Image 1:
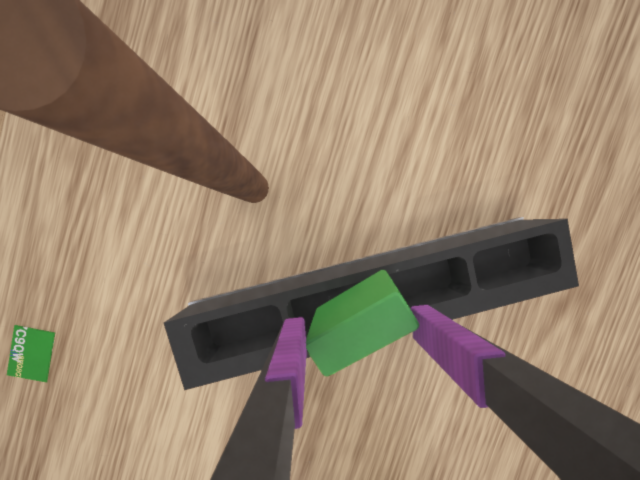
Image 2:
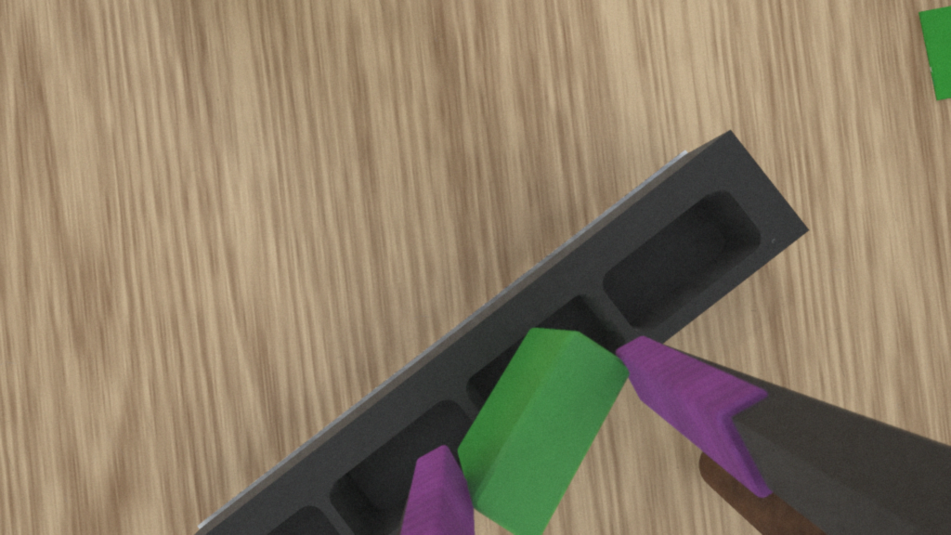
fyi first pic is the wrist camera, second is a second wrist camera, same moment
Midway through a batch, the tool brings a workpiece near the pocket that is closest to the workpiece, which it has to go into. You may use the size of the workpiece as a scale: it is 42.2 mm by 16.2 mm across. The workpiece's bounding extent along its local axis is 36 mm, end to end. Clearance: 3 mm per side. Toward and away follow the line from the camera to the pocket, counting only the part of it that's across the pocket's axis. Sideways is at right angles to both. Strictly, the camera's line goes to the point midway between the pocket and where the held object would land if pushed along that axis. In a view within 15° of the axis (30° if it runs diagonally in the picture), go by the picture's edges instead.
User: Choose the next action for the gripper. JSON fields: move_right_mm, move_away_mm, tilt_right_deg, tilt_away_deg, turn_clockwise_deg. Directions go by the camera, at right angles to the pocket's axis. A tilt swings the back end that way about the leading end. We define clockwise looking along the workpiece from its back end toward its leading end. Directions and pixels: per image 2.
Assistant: {"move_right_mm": 12.2, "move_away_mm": -4.7, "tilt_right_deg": -9, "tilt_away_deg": 2, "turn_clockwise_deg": 19}
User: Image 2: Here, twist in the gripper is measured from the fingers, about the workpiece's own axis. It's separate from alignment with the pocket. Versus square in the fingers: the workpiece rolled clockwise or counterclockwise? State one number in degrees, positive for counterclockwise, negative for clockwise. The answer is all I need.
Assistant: 28
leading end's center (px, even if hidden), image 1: [356, 301]
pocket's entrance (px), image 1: [333, 309]
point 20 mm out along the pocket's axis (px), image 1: [337, 325]
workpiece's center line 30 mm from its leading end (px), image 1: [359, 329]
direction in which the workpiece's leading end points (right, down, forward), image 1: [0.12, -0.12, 0.99]
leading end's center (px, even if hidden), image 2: [517, 401]
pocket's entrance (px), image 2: [545, 366]
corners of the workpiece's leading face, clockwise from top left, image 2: [532, 329], [572, 355], [501, 478], [459, 451]
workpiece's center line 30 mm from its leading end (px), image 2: [547, 427]
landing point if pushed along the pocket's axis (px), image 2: [516, 398]
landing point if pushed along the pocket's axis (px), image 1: [355, 299]
